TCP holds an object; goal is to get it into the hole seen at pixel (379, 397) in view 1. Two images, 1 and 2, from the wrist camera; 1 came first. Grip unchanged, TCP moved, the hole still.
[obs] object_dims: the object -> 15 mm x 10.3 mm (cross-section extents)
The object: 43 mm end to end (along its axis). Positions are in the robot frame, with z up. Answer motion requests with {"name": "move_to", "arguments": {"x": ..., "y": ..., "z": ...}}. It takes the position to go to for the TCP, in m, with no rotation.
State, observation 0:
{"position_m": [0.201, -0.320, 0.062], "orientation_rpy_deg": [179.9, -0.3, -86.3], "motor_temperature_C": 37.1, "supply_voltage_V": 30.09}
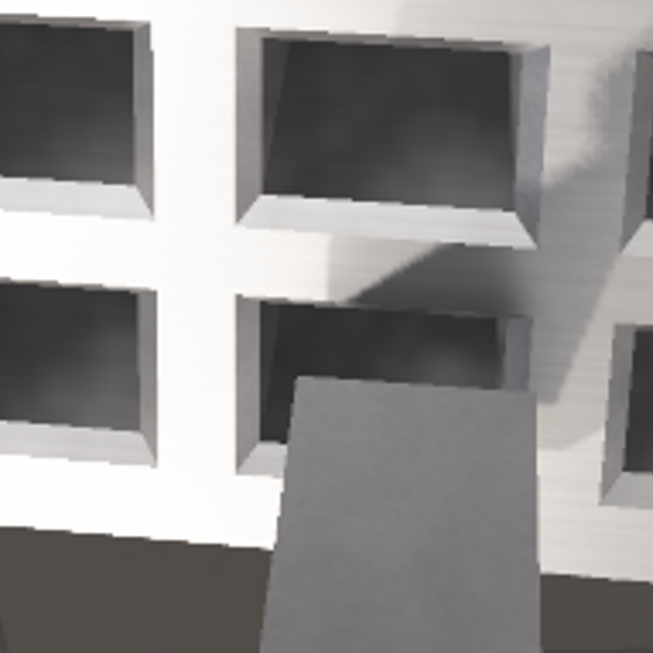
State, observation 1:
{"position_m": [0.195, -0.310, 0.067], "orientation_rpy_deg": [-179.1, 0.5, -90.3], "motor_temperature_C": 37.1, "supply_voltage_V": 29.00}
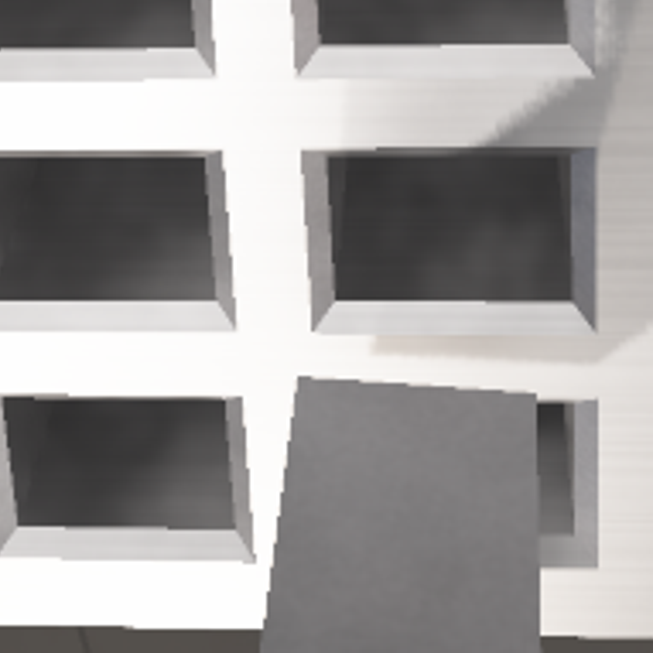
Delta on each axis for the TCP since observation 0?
[-0.006, 0.010, 0.005]

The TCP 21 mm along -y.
{"name": "move_to", "arguments": {"x": 0.195, "y": -0.331, "z": 0.067}}

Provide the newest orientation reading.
[-179.1, 0.5, -90.3]
